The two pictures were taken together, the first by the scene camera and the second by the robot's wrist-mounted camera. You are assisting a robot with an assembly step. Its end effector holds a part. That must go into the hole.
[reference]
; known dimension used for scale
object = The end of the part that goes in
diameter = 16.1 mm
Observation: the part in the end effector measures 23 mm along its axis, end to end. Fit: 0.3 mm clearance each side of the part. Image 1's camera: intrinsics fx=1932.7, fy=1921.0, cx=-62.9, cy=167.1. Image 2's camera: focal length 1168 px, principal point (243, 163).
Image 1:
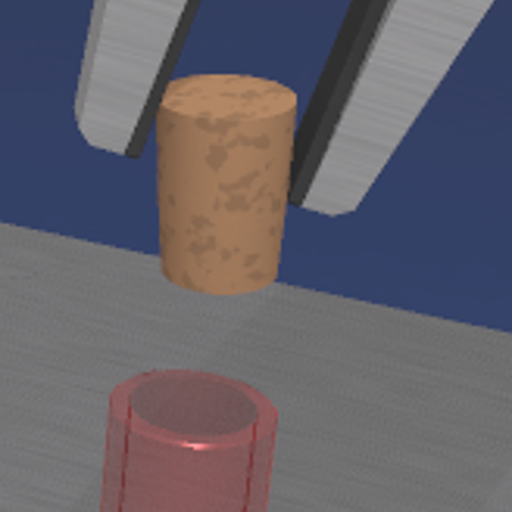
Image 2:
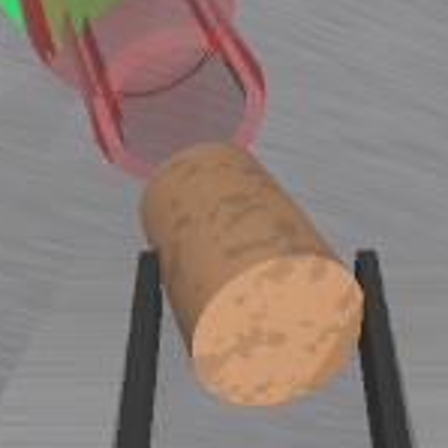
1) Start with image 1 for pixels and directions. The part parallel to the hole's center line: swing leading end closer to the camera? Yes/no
yes

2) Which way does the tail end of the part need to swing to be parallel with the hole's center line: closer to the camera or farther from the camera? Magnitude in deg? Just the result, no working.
2° farther

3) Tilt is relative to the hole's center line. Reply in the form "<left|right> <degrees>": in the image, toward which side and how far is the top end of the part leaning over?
left 3

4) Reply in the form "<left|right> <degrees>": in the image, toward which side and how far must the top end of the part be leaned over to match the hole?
right 3

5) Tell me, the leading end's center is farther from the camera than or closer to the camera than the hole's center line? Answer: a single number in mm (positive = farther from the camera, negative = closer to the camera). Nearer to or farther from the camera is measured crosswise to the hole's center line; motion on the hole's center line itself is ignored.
1.1
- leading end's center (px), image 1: (218, 270)
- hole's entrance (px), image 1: (193, 405)
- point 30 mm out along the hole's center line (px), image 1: (215, 190)
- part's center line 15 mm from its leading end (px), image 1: (223, 160)
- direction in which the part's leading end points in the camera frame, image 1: [0.01, 0.93, 0.37]
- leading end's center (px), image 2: (204, 201)
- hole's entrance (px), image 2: (180, 109)
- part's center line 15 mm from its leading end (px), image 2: (250, 280)
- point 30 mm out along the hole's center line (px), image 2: (246, 252)
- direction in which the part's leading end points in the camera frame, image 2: [-0.32, -0.49, 0.81]
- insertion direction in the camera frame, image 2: [-0.27, -0.52, 0.81]
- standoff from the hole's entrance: 18.9 mm
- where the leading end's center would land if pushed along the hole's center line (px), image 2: (167, 117)
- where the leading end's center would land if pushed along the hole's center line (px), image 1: (204, 402)
